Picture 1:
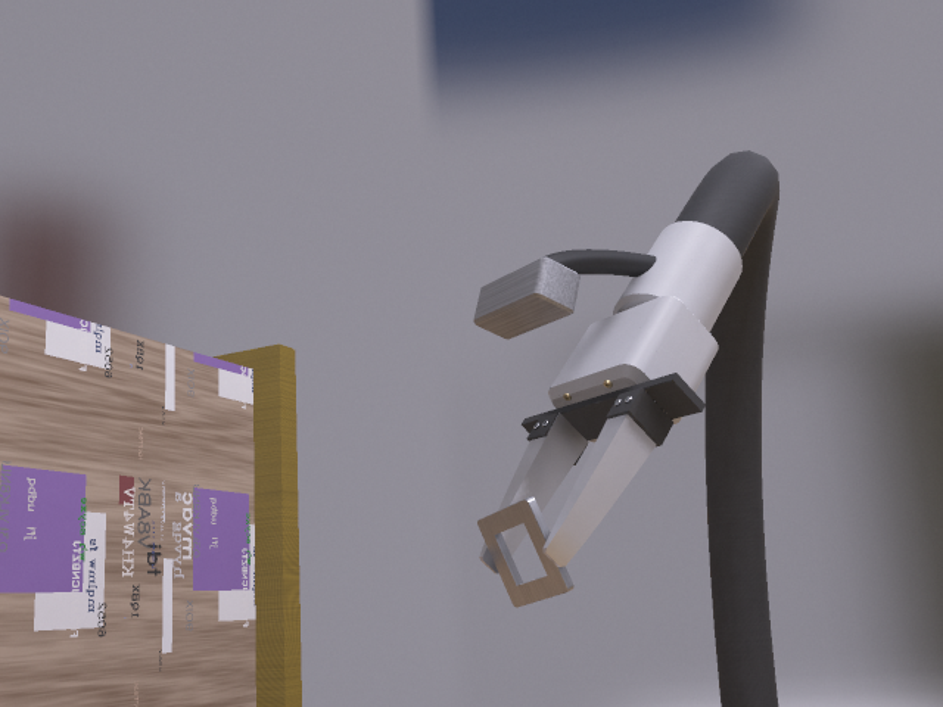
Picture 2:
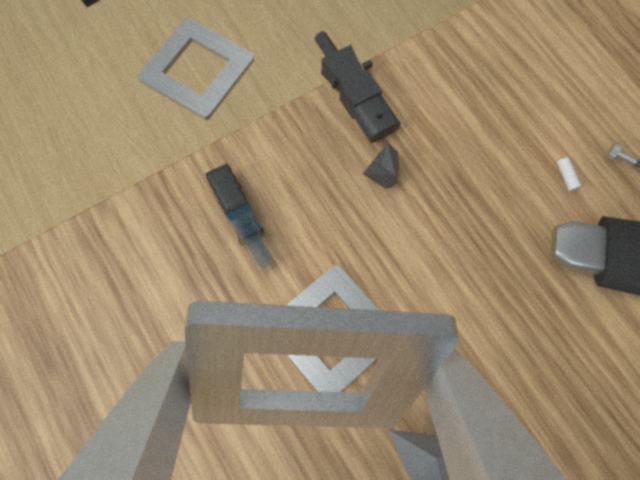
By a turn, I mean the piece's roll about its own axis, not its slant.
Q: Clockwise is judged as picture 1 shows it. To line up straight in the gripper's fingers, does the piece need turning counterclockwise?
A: no
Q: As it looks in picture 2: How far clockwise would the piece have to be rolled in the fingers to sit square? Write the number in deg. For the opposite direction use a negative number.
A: -8
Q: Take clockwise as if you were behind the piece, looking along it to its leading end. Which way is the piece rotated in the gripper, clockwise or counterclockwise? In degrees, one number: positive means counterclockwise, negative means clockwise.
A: -8
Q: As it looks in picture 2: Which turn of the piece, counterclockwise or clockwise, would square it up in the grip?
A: counterclockwise
